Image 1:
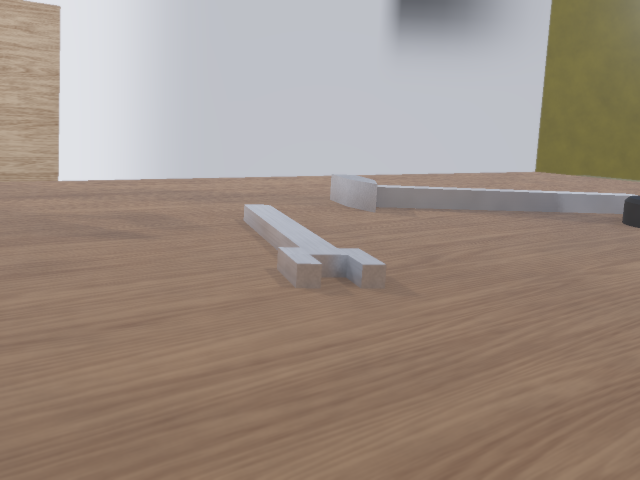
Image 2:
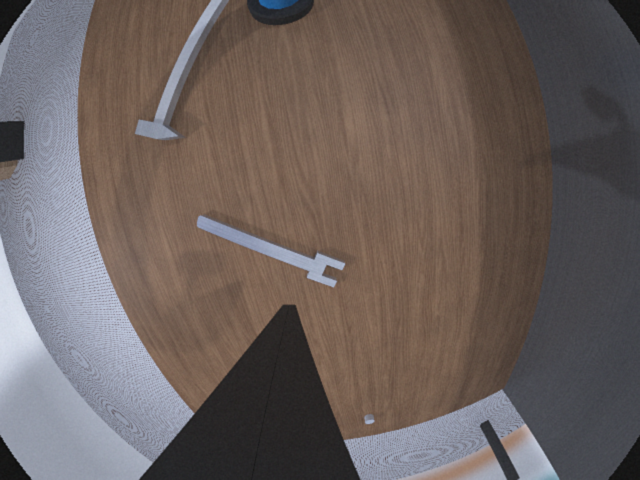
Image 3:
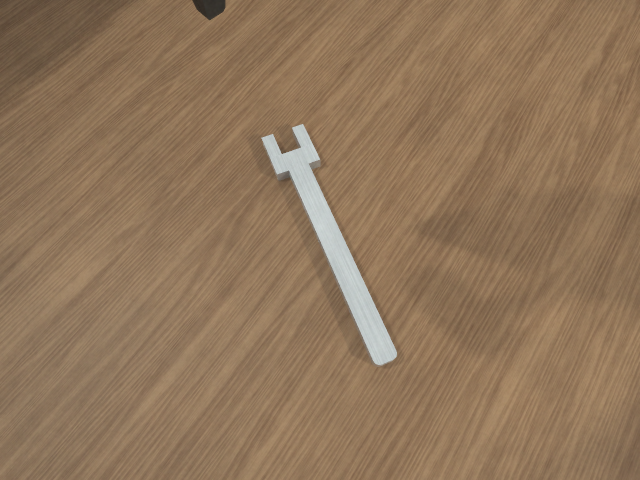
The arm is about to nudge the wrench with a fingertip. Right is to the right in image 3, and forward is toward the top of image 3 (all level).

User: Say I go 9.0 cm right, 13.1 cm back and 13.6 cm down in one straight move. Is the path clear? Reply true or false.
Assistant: true
